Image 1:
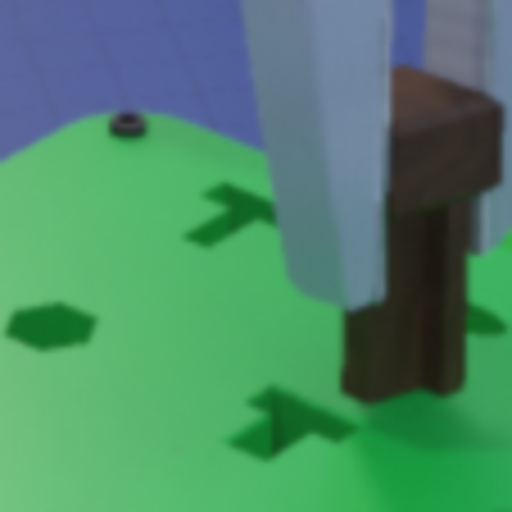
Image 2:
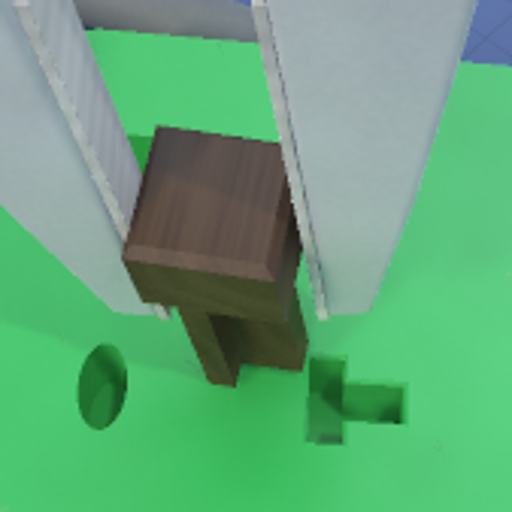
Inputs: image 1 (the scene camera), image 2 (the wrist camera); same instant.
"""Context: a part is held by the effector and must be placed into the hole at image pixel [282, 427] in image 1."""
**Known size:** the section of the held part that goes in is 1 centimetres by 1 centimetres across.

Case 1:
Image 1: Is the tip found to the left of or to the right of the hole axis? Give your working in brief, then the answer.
Tip at [392, 390], hole at [282, 427]
Gap along the axis ≈ 1.1 mm
Pushed straight in, it lands at [391, 400]
Its miss has a component of 108.8 px to the right
Scale that way ≈ 10.4 px/mm
Offset = 108.8 / 10.4 = 10.5 mm
Final answer: Right

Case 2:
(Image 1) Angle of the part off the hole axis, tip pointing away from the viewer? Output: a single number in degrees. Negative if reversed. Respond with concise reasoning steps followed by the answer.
Tip at [392, 390]
30 mm back along its center line: [400, 92]
If it were straight, that would be at [401, 112]
The difference has a component of 23.3 px away from the viewer
At about 5.01 px/mm, that's 23.3 / 5.01 = 4.7 mm
Its top leans asin(4.7 / 30) = 9° that way, so its tip points toward the viewer
Final answer: -9

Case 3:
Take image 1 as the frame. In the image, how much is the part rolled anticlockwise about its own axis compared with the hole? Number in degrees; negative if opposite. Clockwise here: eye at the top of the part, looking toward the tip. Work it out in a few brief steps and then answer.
Across its tip, its midline runs from [357, 402] to [426, 379]
Matched to the hole, that would run from [363, 404] to [420, 377]
So it's rolled about 10° clockwise
Final answer: -10

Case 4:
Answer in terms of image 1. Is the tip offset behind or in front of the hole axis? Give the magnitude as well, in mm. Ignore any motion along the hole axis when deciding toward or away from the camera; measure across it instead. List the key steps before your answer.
Image 1: tip at [392, 390], hole at [282, 427]
Image 2: tip at [262, 352], hole at [356, 400]
Let g be the gap along the axis, d the offset away from image 1's camera, and s the offset to the right in image 1
s ≈ 10.5 mm
In image 1 it looks 3.7 mm out along the axis: 0.86 g + 0.52 d - 0.01 s = 3.7
In image 2 it looks 4.2 mm out along the axis: 0.51 g - 0.57 d + 0.65 s = 4.2
Solving: g = 1.1 mm, d = 5.6 mm
Final answer: 5.6 mm behind
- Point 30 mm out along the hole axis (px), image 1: [287, 148]
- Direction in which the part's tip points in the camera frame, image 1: [0.00, 0.91, 0.42]
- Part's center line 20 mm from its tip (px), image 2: [231, 256]
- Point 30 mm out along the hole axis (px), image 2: [373, 230]
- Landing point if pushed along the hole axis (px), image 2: [262, 357]
